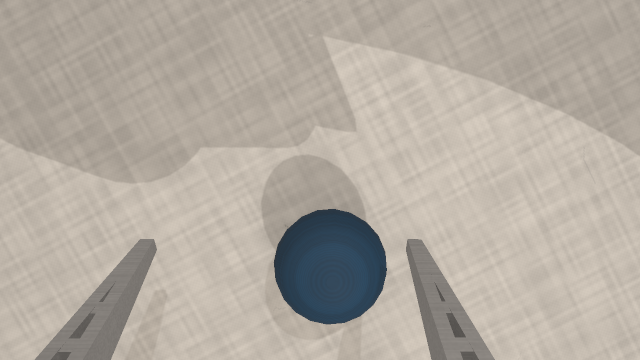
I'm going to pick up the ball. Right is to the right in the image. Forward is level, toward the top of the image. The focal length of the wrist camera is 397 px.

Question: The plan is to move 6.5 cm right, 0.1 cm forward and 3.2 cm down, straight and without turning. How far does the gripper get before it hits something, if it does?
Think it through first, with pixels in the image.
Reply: Path of the gripper's tip: (281, 244) to (463, 222)
Height above the table: 5.1 cm to 1.8 cm
After 4.4 cm, a finger hits the ball at (296, 240).
Answer: About 4.4 cm
